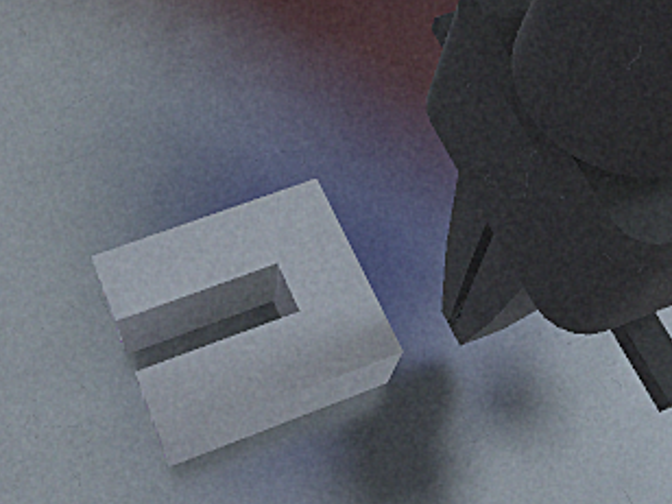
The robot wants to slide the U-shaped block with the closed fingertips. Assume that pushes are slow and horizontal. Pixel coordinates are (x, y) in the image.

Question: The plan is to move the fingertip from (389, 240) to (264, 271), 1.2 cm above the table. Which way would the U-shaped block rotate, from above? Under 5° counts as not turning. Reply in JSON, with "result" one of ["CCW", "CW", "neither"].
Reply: {"result": "CCW"}
